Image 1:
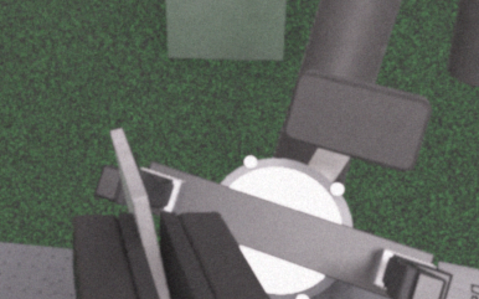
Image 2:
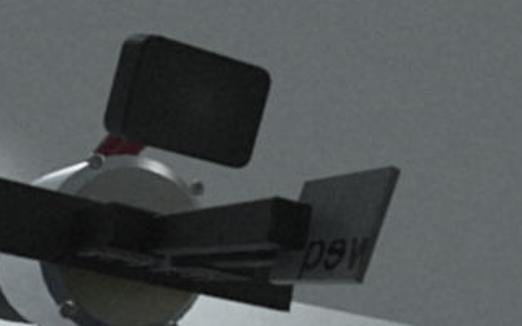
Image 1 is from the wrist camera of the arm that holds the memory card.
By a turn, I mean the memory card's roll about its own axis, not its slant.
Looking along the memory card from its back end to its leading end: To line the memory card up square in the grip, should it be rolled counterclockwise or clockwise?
clockwise

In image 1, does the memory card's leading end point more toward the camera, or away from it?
away

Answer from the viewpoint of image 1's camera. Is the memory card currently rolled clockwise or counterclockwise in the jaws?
counterclockwise
